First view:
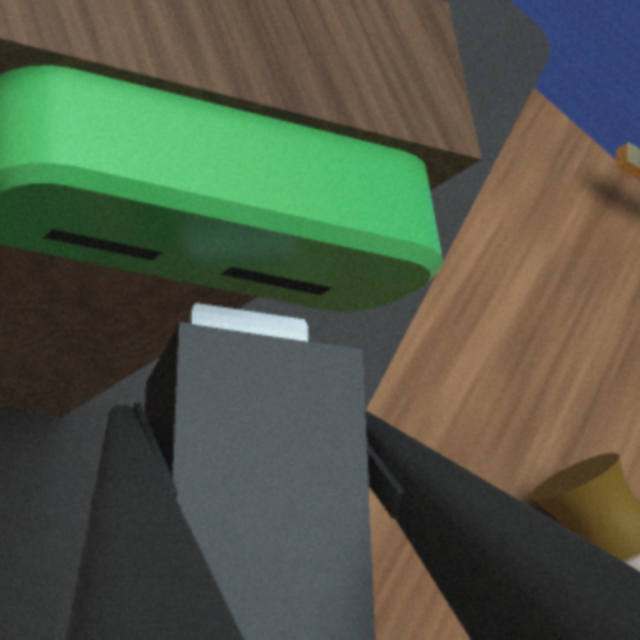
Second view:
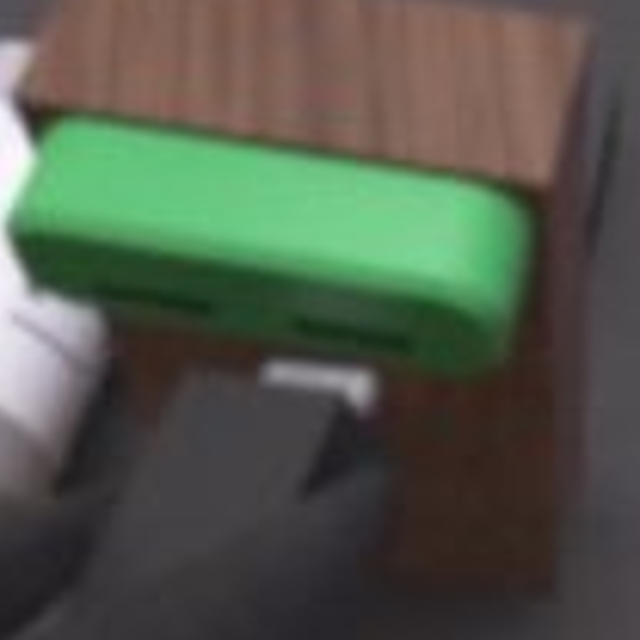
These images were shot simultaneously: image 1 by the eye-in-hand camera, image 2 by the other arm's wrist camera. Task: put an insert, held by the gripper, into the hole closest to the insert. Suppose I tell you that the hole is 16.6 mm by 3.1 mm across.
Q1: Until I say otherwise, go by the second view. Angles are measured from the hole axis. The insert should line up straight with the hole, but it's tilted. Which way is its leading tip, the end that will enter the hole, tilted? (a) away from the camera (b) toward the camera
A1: b
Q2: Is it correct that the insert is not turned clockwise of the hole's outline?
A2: Yes
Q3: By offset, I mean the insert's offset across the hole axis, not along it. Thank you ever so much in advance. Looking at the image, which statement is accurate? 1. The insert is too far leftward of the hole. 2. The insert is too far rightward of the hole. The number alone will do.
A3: 1
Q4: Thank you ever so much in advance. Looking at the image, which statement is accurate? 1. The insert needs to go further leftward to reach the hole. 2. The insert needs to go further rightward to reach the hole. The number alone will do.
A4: 2
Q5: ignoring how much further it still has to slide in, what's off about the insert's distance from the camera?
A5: it's too far
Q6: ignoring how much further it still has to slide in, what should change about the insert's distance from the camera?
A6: make it closer
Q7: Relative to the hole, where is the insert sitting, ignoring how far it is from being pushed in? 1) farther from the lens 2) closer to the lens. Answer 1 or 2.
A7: 1
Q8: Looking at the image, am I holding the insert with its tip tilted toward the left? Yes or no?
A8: No
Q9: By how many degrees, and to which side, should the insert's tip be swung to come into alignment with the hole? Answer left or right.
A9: 5.7 degrees, left
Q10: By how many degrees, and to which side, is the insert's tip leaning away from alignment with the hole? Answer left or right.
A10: 5.7 degrees, right
